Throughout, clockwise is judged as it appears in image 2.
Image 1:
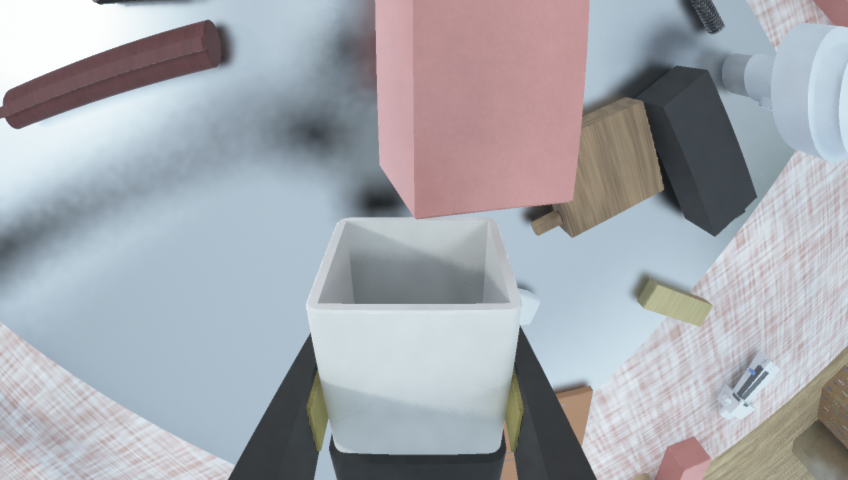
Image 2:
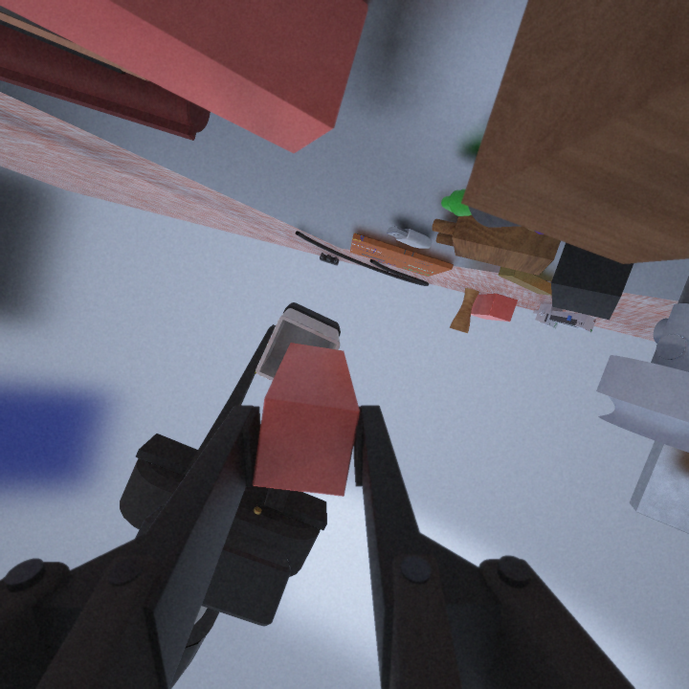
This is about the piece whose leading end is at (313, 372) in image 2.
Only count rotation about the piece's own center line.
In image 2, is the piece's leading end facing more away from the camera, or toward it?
Away
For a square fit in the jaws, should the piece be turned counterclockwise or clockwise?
Counterclockwise
